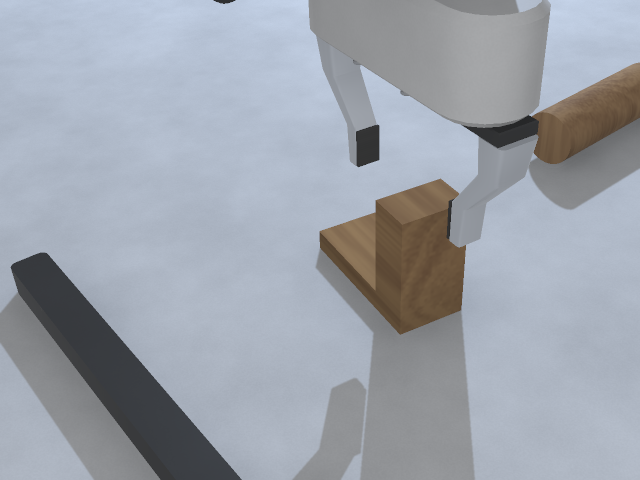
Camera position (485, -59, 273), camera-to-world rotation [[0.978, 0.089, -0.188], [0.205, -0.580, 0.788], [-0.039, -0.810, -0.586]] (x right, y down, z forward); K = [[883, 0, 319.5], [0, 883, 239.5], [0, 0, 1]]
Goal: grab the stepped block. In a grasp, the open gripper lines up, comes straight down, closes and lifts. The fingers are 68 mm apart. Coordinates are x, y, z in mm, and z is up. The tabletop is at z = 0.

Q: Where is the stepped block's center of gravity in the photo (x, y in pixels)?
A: (405, 257)
